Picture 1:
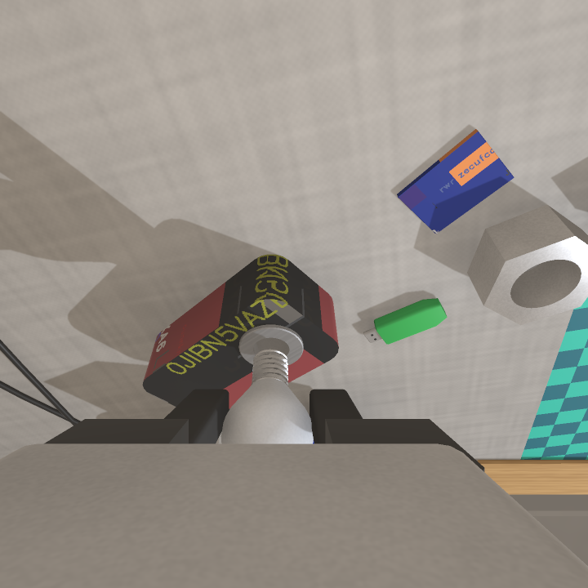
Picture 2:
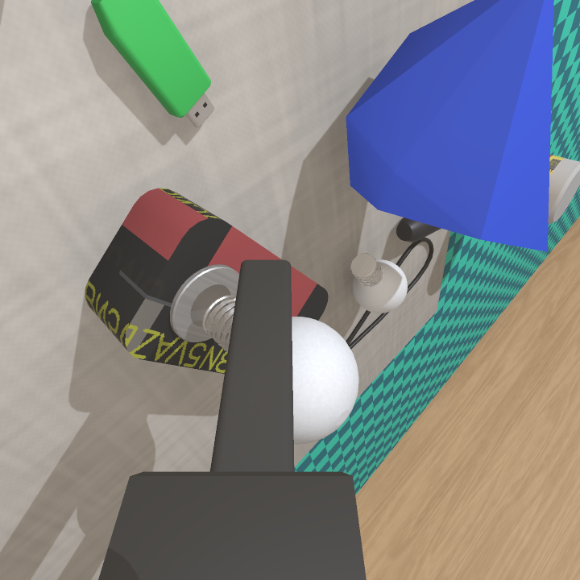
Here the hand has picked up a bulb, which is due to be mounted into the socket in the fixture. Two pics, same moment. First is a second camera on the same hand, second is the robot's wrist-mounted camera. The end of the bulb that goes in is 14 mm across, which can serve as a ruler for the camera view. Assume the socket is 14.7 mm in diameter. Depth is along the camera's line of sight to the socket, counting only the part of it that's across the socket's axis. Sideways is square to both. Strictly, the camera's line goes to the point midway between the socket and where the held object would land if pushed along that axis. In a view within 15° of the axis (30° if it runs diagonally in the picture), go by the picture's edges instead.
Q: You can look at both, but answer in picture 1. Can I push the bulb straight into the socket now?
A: Yes. It's lined up and straight, so slide it straight in.

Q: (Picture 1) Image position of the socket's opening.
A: x=271, y=349

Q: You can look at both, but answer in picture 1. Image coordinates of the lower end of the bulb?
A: x=270, y=359

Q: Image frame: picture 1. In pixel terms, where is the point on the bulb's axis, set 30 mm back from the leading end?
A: x=267, y=429

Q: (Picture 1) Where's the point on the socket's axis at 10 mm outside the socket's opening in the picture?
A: x=270, y=370

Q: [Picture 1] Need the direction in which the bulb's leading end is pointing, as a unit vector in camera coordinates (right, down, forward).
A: [0.00, -0.68, 0.73]

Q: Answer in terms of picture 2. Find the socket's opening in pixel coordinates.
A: x=211, y=306

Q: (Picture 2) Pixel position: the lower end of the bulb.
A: x=221, y=314

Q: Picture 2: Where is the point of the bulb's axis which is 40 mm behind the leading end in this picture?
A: x=319, y=398

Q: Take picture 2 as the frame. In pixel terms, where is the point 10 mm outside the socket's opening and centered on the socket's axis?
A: x=231, y=322

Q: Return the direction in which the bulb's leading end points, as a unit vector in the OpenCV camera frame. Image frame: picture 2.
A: [-0.68, -0.47, 0.57]

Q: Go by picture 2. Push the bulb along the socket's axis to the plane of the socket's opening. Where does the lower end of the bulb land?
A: x=211, y=306

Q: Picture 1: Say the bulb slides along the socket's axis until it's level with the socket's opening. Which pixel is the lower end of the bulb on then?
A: x=271, y=349
